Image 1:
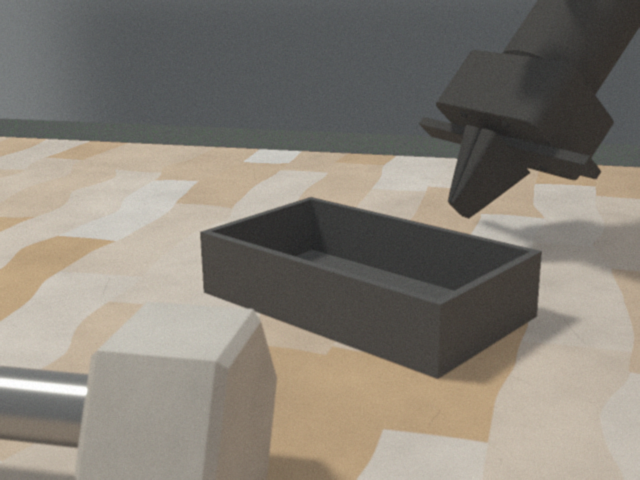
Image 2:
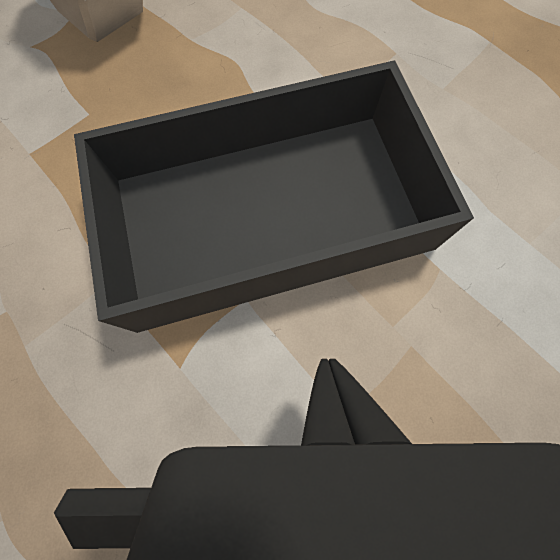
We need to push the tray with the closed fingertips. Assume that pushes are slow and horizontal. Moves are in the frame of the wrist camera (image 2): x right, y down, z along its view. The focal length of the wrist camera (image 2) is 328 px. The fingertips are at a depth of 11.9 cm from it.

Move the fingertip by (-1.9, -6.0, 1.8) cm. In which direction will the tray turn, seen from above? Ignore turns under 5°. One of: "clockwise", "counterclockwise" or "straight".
straight
